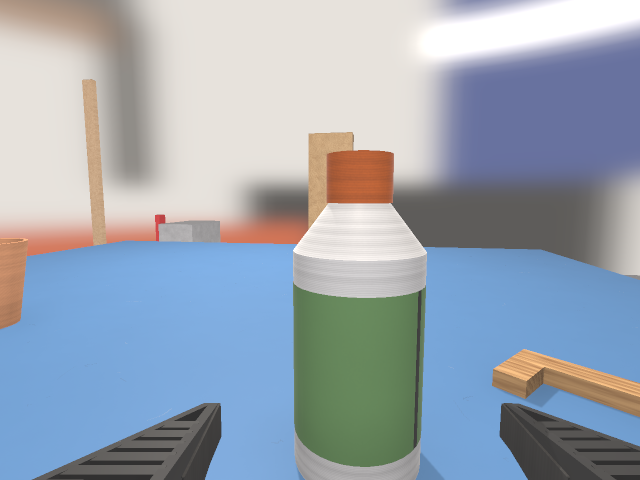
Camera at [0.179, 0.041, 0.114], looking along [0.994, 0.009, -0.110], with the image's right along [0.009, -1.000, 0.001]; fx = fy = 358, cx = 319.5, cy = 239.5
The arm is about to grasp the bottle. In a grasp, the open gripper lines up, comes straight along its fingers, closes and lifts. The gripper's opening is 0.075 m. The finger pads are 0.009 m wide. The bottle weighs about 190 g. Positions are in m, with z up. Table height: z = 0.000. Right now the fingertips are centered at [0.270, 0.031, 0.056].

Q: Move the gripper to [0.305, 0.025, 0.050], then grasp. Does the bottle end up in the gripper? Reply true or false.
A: false

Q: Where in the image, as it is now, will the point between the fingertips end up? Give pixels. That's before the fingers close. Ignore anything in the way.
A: [365, 375]

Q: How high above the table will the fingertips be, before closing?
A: 0.050 m

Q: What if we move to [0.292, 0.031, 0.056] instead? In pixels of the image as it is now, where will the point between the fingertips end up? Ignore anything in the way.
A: [353, 378]

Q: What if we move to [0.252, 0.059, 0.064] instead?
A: [242, 432]
